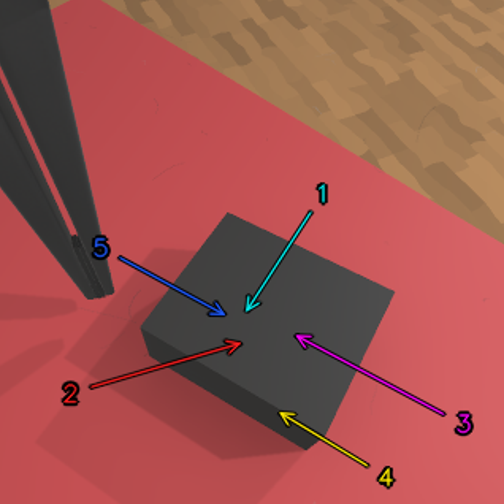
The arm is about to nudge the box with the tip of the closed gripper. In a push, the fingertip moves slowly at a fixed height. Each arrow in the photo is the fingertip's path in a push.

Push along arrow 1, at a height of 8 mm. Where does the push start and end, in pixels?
From [310, 212] to [247, 310]

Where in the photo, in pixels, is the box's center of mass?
[265, 326]

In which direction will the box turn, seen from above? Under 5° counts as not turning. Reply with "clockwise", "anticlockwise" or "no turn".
anticlockwise
